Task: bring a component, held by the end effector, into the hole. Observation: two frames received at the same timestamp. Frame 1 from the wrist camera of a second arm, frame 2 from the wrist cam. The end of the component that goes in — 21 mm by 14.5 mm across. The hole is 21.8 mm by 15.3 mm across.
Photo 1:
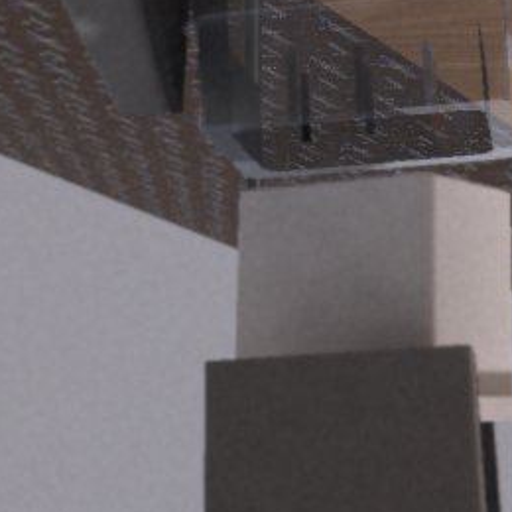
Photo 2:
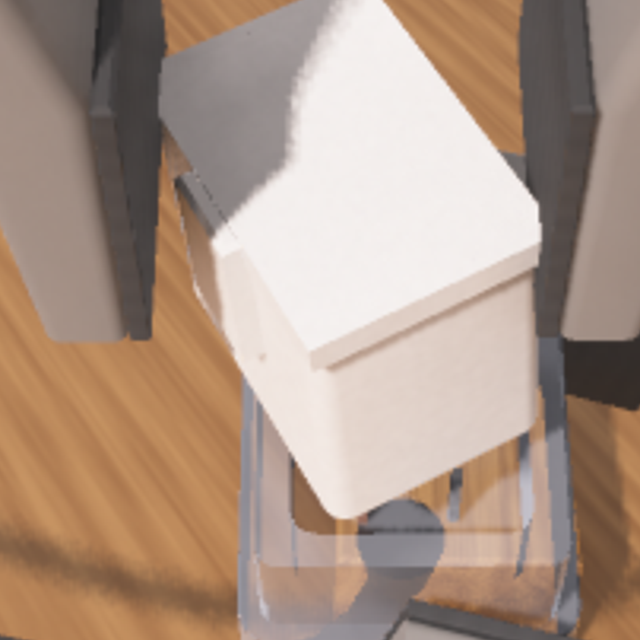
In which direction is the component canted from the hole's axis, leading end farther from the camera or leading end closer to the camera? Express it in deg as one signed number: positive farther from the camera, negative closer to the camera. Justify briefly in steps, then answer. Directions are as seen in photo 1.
If it were straight, the component would be seen about 77° from end-on
It's seen about 82° from end-on
Its rear end leans 82 - 77 = 5° farther from the camera, so its leading end points closer to the camera
=> -5
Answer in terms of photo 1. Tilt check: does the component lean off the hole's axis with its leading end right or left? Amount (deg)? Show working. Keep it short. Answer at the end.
Leading end at (373, 190)
10 mm back along its center line: (373, 302)
If it were straight, that would be at (380, 301)
The difference has a component of 6.9 px left
At about 11.32 px/mm, that's 6.9 / 11.32 = 0.6 mm
Its rear end leans asin(0.6 / 10) = 3° that way, so its leading end points right
=> 3° right
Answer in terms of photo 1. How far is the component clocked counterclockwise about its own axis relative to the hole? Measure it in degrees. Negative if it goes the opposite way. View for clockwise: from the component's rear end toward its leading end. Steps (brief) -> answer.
Across its leading end, its midline runs from (284, 199) to (474, 181)
Matched to the hole, that would run from (260, 191) to (490, 189)
So it's rolled about 28° counterclockwise
=> 28
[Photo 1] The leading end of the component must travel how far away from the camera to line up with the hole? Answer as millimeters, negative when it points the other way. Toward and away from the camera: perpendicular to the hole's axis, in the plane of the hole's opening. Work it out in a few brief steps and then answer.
Photo 1: leading end at (373, 190), hole at (367, 143)
Photo 2: leading end at (361, 351), hole at (408, 380)
Let g be the gap along the axis, d the offset away from photo 1's camera, and s the offset to the right in photo 1
s ≈ 0.4 mm
In photo 1 it looks 4.3 mm out along the axis: 0.97 g + 0.26 d = 4.3
In photo 2 it looks -3.1 mm across the axis (right is positive): -1.0 d - 0.06 s = -3.1
Solving: g = 3.6 mm, d = 3.1 mm
=> -3.1
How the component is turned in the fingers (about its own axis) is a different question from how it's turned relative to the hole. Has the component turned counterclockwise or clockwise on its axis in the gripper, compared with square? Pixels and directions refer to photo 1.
counterclockwise
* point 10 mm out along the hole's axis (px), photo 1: (373, 254)
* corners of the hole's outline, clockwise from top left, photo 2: (292, 240), (517, 239), (535, 533), (289, 534)
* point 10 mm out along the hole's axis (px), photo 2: (412, 298)
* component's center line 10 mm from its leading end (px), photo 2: (349, 256)
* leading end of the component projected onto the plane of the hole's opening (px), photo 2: (360, 380)
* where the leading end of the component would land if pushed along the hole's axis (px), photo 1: (371, 151)
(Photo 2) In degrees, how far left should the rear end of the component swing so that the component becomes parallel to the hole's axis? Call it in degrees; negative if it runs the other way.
-4
